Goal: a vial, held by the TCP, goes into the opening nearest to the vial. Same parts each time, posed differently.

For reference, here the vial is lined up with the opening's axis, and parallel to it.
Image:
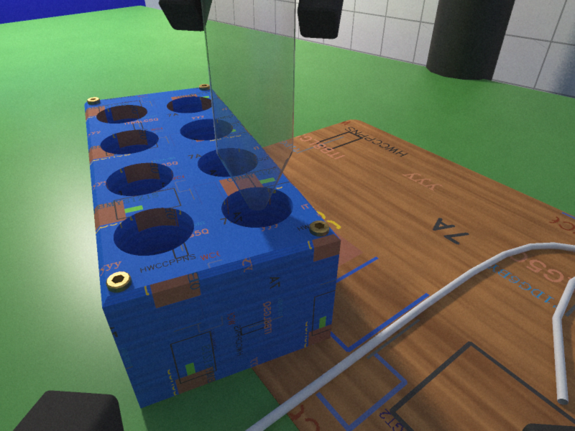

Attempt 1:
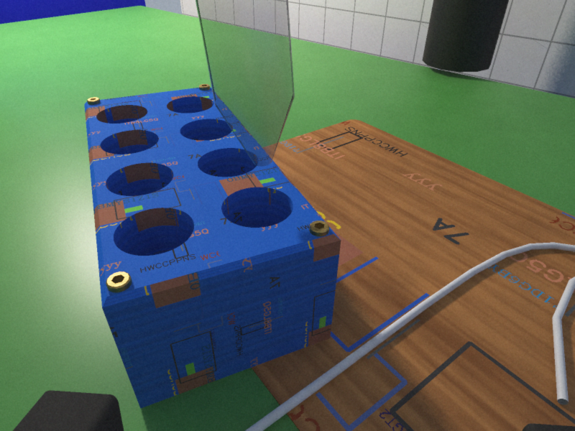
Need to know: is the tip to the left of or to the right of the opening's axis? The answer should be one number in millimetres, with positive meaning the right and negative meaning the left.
2.5
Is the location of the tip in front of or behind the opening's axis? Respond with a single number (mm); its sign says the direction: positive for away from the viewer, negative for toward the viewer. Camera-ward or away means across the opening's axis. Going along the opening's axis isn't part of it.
3.9
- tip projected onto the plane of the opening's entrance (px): (263, 199)
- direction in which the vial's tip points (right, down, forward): [0.08, 0.81, 0.59]

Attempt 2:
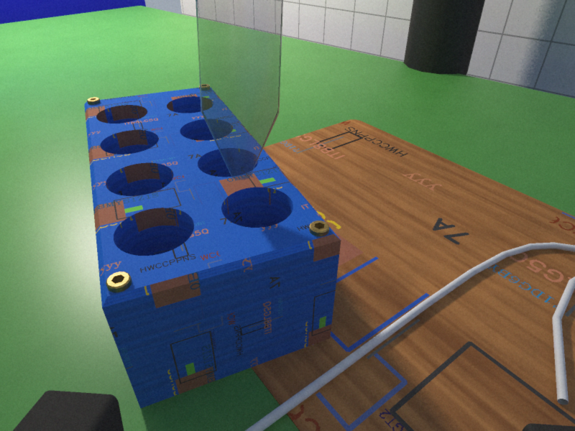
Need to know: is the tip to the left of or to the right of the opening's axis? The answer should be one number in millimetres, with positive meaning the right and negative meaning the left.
-5.4
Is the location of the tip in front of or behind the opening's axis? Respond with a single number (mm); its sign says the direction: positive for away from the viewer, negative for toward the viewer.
2.1
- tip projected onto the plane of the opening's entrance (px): (242, 203)
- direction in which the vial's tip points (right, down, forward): [-0.05, 0.90, 0.44]

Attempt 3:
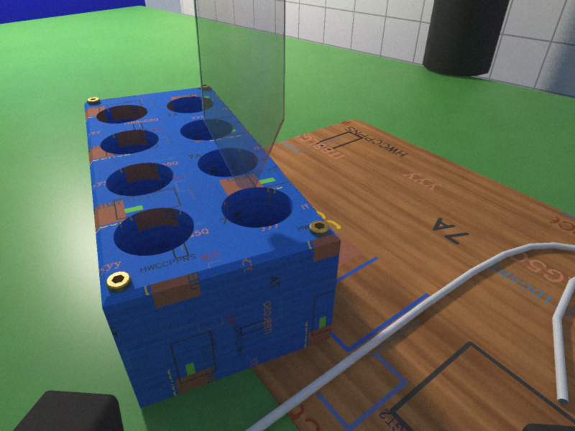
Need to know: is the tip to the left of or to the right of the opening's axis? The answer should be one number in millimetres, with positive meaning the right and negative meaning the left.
-3.4
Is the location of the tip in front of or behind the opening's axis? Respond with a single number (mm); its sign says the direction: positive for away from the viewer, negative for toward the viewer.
-3.8
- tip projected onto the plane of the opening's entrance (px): (248, 212)
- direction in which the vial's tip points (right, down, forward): [-0.01, 0.89, 0.46]

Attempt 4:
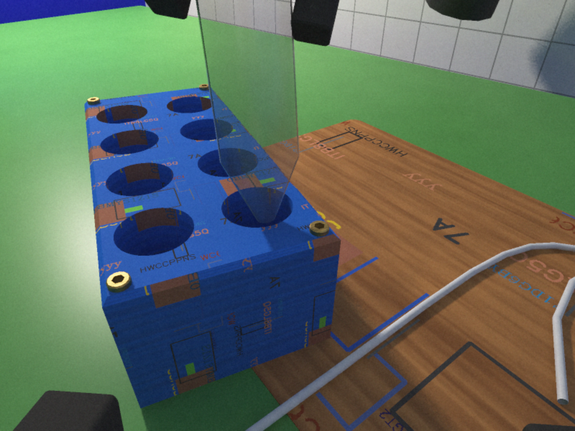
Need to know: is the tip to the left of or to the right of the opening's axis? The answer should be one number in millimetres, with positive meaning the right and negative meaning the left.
2.8
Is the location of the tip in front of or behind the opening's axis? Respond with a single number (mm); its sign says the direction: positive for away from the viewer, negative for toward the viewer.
-8.8
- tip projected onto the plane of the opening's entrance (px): (265, 219)
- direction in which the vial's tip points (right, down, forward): [0.06, 0.87, 0.49]

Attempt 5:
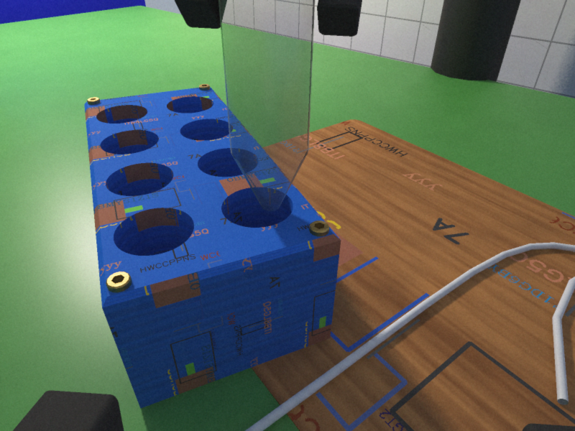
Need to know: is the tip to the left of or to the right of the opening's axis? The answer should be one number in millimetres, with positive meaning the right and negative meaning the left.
4.8
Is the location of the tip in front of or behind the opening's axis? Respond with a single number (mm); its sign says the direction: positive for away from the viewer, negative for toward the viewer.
-2.4
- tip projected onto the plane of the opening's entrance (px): (270, 209)
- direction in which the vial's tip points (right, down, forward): [-0.01, 0.81, 0.59]
